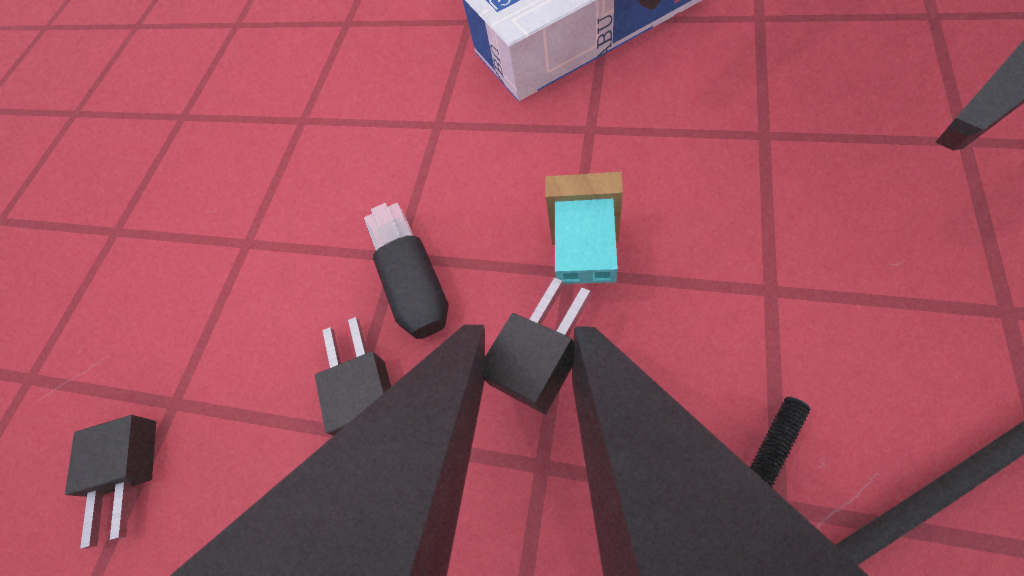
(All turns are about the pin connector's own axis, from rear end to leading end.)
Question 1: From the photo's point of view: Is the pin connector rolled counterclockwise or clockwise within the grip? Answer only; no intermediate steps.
Counterclockwise

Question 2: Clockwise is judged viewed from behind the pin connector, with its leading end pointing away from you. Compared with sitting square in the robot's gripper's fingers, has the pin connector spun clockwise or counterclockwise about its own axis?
Counterclockwise

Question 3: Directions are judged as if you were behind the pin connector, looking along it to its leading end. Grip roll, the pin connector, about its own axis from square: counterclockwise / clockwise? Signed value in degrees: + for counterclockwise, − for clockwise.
20
